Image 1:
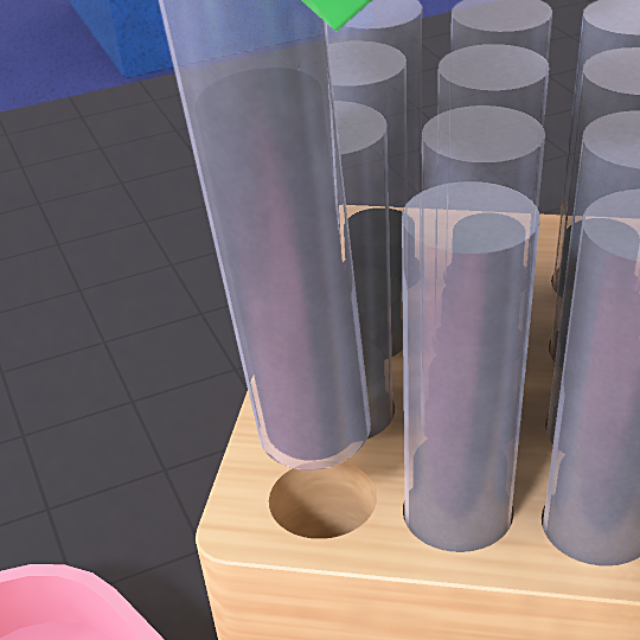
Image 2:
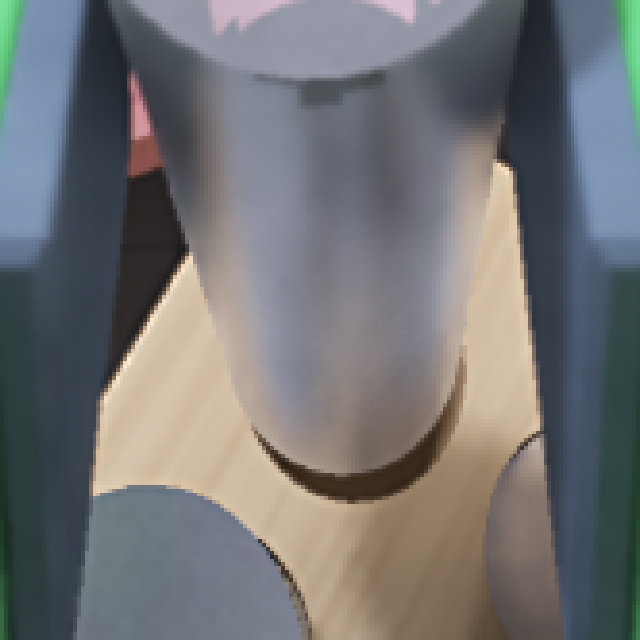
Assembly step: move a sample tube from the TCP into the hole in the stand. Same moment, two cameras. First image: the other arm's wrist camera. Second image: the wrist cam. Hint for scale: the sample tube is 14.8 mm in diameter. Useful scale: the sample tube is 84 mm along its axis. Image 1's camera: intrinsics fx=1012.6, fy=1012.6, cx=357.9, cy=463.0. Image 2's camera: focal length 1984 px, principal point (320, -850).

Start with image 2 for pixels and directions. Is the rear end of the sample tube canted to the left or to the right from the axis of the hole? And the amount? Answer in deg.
left, 1°
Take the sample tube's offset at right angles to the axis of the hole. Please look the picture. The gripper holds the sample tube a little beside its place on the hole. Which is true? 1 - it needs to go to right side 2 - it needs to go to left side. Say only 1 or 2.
1
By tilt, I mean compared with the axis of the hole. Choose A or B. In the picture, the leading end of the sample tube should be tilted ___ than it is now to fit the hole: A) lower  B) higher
B
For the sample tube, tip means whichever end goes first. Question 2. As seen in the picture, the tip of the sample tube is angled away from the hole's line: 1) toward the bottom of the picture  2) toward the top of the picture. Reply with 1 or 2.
1
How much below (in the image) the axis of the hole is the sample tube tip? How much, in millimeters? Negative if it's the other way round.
-0.5
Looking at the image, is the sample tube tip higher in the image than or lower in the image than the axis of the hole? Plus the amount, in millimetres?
higher, 0.5 mm
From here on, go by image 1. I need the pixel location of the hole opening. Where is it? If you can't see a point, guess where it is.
(322, 498)
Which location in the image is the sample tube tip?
(315, 433)
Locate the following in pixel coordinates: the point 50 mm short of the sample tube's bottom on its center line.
(253, 68)
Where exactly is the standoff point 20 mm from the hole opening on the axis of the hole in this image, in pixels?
(312, 390)
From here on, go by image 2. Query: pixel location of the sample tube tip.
(342, 336)
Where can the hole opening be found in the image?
(353, 367)
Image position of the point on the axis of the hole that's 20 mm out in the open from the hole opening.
(358, 333)
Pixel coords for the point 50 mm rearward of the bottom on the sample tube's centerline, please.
(329, 122)
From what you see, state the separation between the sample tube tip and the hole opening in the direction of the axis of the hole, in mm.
13.4 mm
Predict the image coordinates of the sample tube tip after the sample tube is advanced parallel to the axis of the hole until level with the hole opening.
(341, 359)
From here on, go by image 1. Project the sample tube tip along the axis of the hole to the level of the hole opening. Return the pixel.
(322, 503)
